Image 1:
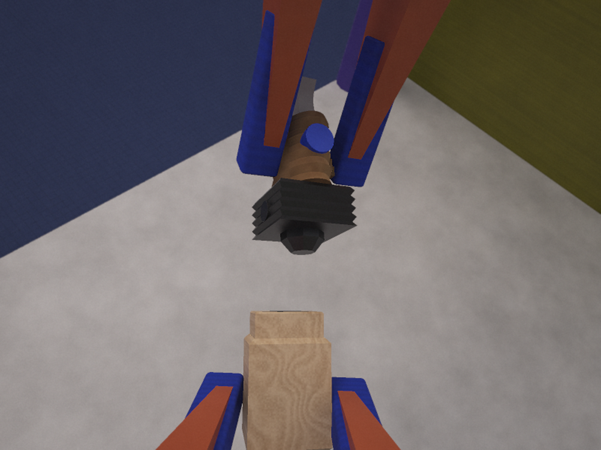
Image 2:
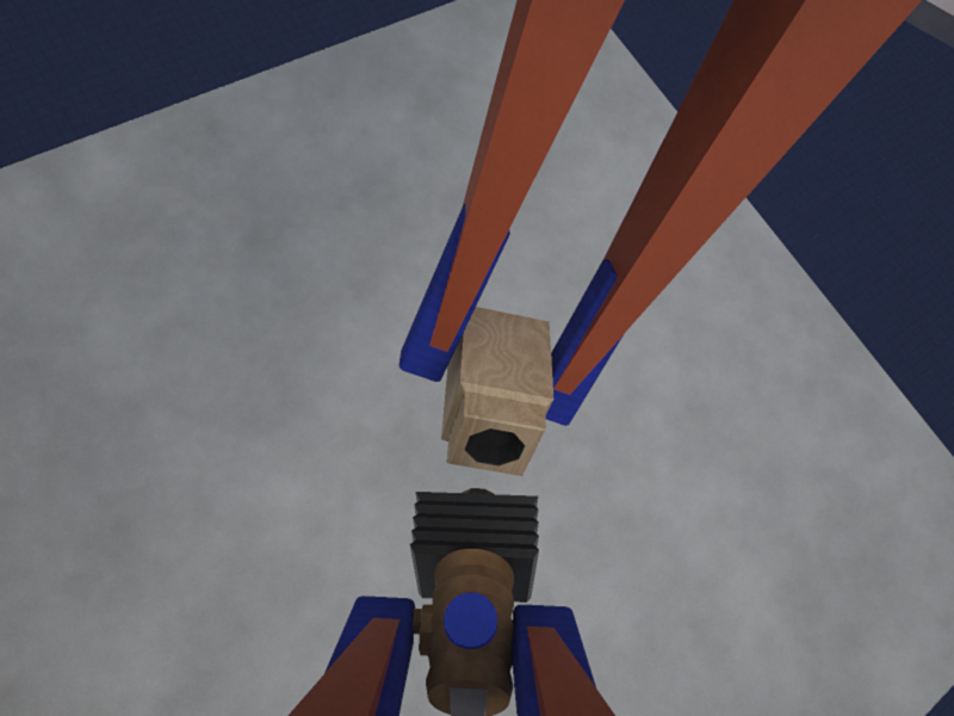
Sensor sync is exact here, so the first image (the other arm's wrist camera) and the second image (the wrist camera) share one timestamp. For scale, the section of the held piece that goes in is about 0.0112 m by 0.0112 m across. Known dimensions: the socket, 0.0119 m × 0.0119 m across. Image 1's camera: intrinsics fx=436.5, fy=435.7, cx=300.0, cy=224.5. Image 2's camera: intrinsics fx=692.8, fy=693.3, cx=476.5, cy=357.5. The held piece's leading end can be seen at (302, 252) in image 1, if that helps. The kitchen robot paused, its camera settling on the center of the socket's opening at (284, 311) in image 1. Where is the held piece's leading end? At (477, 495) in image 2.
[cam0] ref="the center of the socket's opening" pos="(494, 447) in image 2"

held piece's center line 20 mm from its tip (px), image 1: (300, 184)
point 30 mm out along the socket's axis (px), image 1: (285, 205)
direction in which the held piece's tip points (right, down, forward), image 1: [0.03, 0.96, -0.27]
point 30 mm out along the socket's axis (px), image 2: (492, 576)
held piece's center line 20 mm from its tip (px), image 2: (473, 597)
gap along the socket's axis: 15.9 mm
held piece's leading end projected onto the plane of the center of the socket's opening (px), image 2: (480, 432)
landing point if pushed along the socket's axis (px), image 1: (302, 311)
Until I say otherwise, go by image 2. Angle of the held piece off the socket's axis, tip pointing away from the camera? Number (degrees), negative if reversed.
-6
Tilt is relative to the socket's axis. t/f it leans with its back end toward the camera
false
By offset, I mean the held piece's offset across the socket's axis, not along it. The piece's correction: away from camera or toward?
Away from the camera.
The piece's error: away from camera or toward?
Toward the camera.
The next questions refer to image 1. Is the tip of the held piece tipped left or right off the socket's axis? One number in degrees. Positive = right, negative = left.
+2
